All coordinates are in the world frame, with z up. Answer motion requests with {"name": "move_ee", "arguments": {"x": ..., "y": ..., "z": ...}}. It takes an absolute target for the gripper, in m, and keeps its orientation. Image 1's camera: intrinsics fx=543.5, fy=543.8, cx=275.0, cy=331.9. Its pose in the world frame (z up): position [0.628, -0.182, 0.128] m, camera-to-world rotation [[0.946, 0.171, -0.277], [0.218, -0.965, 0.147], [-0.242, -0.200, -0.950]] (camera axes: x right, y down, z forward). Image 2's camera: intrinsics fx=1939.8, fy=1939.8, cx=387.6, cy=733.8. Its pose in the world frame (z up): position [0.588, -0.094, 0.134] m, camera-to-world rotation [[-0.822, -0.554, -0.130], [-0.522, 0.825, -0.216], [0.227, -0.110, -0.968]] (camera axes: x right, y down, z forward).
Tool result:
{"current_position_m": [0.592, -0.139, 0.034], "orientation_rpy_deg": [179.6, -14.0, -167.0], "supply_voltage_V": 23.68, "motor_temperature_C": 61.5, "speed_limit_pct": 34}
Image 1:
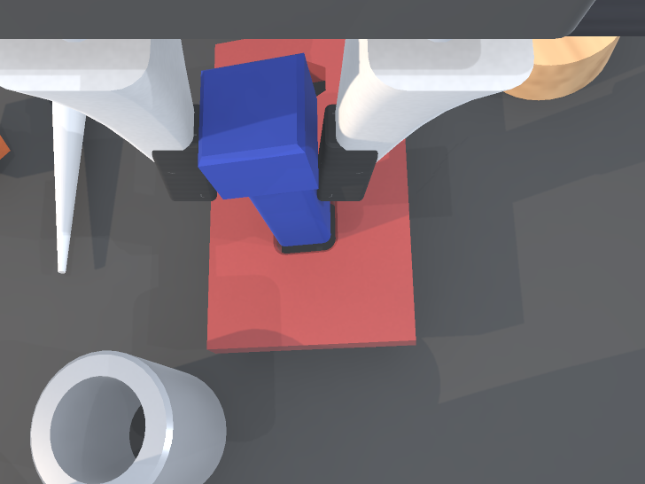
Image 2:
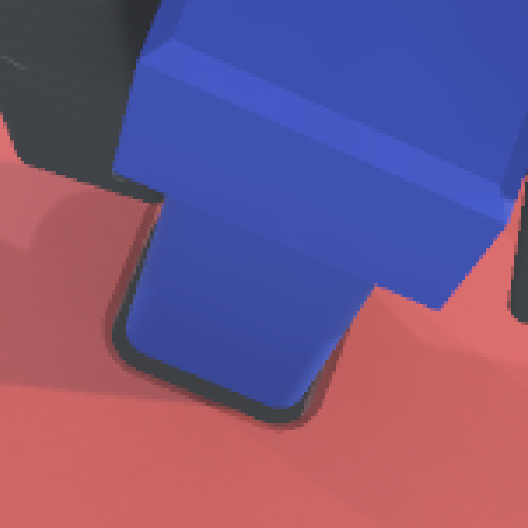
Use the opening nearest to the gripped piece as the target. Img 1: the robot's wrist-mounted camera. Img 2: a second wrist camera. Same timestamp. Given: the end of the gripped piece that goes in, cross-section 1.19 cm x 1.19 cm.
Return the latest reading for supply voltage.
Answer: 23.68 V

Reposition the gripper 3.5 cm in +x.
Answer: {"name": "move_ee", "arguments": {"x": 0.627, "y": -0.139, "z": 0.034}}

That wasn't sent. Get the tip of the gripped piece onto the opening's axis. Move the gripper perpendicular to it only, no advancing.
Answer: {"name": "move_ee", "arguments": {"x": 0.592, "y": -0.139, "z": 0.034}}
